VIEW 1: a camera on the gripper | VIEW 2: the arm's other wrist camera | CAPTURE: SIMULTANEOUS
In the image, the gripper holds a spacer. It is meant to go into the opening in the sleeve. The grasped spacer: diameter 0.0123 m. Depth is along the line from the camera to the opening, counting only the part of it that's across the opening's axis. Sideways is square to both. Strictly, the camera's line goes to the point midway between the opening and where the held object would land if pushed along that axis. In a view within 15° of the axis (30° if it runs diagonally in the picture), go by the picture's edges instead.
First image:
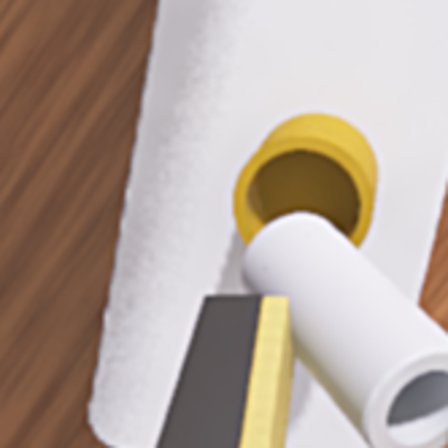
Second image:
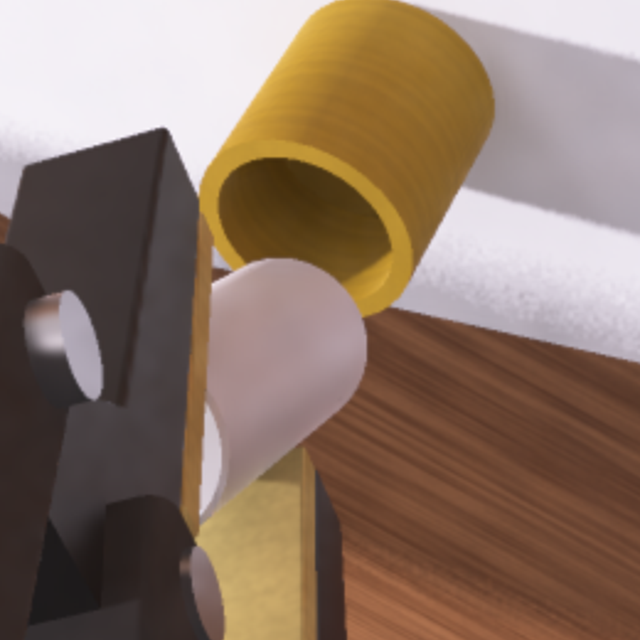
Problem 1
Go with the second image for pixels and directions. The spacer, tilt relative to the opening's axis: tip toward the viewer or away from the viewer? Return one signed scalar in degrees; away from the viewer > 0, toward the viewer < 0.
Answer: 31

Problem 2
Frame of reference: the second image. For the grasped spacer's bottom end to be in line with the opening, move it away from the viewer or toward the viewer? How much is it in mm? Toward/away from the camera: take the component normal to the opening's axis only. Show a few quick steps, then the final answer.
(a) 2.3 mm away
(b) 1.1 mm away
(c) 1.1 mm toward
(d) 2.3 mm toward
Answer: The second image: tip at [284, 342], opening at [304, 232]
The first image: tip at [292, 264], opening at [303, 206]
Let g be the gap along the axis, d the offset away from the second image's camera, and s the offset to the right in the second image
s ≈ 2.9 mm
In the second image it looks 7.5 mm out along the axis: 0.75 g + 0.66 d - 0.01 s = 7.5
In the first image it looks 1.4 mm across the axis (right is positive): -0.96 d - 0.28 s = 1.4
Solving: g = 12.1 mm, d = -2.3 mm
=> a

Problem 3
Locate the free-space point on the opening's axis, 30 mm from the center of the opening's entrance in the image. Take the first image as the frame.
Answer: [270, 282]

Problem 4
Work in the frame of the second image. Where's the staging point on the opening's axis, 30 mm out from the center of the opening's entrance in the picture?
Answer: [130, 519]

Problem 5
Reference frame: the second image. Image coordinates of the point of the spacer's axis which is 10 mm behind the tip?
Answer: [238, 374]

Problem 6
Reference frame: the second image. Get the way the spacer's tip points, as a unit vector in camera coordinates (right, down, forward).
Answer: [0.30, -0.22, 0.93]

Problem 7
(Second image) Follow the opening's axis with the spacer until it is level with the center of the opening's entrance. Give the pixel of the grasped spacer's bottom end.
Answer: [347, 234]

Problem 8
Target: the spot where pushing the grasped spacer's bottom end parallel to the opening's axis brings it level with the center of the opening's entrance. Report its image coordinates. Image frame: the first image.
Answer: [303, 235]

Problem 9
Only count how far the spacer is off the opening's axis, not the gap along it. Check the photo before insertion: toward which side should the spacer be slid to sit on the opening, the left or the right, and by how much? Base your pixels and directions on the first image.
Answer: The left, 1.4 mm

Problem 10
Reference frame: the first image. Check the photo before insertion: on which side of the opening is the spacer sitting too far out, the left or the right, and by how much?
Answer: The right, 1.4 mm

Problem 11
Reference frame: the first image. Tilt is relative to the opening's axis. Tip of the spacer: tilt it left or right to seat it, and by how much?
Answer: Right by 33°

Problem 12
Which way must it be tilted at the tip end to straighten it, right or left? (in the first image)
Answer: right
